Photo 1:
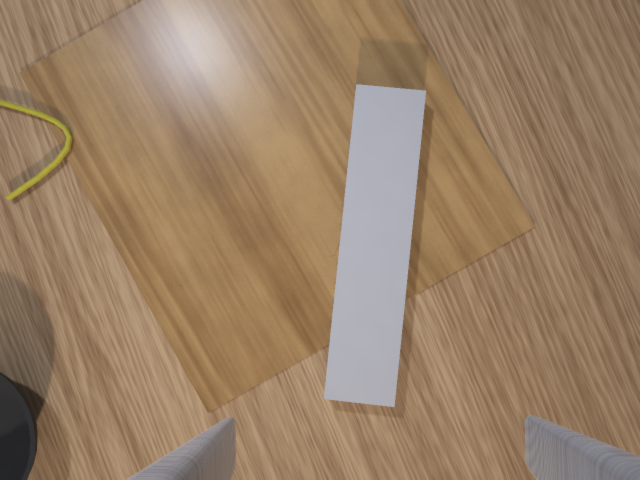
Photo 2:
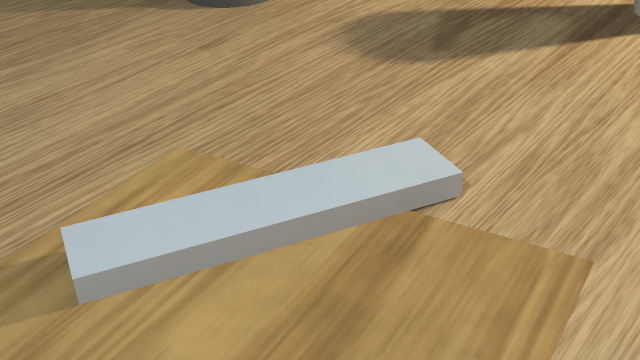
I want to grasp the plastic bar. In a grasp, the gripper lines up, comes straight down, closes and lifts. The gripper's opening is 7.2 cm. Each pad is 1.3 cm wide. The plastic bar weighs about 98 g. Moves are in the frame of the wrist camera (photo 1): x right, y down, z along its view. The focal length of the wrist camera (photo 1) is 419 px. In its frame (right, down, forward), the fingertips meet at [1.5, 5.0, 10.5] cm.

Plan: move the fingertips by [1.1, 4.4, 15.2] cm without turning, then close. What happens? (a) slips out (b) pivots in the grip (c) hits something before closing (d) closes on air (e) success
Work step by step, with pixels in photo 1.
Open fingertips: [303, 393] and [421, 392]
Their height above the table: 0.5 cm
Way in: clear.
The fingers overlap it by 0.9 cm from their tips.
Width at the pads: 4.2 cm
Once gripped, the pads press on it head-on.
Weight: about 98 g
Center of mass: [374, 244], 9.2 cm horizontally from the middle of where it's gripped
The pads can hold that.
Answer: e
